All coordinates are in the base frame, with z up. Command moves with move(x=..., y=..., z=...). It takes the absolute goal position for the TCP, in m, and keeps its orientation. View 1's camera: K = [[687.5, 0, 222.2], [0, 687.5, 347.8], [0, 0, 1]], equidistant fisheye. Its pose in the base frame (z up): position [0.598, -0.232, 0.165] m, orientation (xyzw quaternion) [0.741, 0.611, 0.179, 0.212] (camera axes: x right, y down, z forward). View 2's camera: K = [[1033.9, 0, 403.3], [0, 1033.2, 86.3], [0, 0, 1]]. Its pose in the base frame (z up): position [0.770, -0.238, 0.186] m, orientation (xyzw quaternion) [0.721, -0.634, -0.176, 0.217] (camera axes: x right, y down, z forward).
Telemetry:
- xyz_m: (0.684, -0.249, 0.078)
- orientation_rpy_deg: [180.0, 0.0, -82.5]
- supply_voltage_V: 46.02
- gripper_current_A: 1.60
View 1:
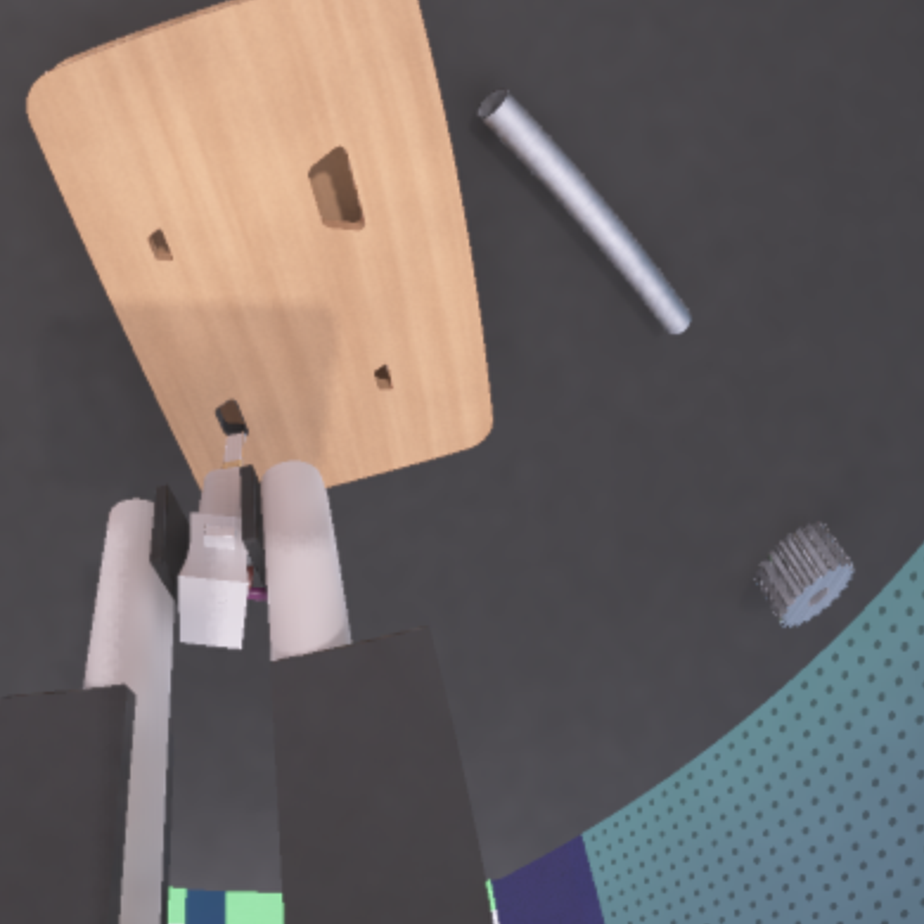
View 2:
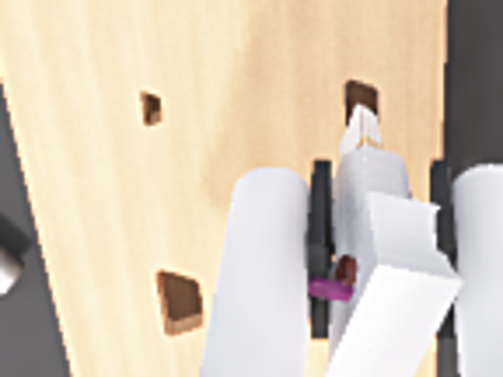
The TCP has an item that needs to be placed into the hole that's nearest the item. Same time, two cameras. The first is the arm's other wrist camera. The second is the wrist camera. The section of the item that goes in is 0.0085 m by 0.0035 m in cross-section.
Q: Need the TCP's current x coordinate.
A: 0.684 m
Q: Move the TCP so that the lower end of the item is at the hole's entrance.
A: move(x=0.683, y=-0.249, z=0.071)
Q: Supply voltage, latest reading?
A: 46.02 V
